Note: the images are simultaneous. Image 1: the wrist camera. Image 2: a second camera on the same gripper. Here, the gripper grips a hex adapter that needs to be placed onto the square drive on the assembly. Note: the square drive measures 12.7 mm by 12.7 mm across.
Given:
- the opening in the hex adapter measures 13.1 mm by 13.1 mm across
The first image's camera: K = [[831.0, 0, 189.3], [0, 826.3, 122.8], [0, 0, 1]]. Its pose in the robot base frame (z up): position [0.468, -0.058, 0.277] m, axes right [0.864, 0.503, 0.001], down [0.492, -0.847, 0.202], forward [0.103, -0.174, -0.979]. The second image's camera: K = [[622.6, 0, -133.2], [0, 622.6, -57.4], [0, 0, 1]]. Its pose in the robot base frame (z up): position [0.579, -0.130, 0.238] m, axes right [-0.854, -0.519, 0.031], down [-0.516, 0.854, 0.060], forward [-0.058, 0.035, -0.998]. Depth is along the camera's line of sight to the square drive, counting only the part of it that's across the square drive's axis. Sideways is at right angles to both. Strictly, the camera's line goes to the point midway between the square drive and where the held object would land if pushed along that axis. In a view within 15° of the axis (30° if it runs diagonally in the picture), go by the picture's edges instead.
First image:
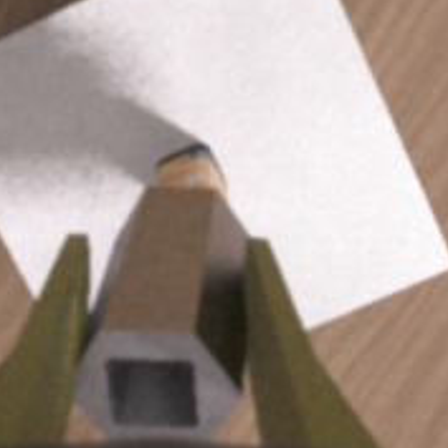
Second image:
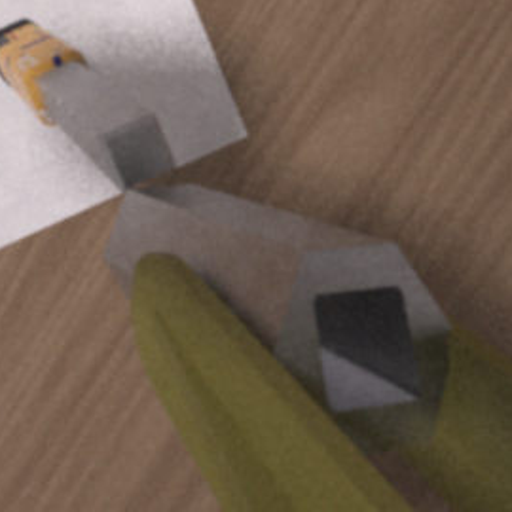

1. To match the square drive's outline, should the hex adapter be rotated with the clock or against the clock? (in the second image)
against

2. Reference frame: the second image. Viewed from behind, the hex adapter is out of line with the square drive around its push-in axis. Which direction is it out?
Clockwise

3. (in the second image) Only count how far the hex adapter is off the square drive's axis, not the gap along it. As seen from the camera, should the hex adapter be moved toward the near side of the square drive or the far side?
near

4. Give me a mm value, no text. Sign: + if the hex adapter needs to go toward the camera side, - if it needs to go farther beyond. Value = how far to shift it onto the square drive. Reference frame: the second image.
11.5

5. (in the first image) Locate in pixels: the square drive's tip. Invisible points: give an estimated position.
(193, 293)

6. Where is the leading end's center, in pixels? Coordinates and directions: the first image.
(184, 238)

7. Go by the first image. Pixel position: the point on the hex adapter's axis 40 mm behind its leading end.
(153, 389)

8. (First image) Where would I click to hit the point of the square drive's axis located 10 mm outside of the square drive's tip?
(193, 314)

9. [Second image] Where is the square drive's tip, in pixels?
(139, 154)

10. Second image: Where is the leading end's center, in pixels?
(166, 250)

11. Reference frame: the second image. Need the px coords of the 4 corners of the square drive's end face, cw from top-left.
(104, 141), (153, 119), (174, 167), (125, 189)

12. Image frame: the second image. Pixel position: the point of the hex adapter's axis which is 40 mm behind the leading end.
(361, 344)

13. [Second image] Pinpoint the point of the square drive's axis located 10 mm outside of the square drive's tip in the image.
(164, 175)

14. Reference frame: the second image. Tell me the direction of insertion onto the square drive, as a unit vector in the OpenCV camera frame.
[-0.03, -0.06, 1.00]

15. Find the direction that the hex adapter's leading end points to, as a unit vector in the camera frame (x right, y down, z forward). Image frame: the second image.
[-0.14, 0.19, 0.97]

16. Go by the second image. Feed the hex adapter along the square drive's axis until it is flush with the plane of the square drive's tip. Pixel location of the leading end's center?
(144, 227)

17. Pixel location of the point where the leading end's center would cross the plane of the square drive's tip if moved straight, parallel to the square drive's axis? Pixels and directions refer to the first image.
(184, 223)
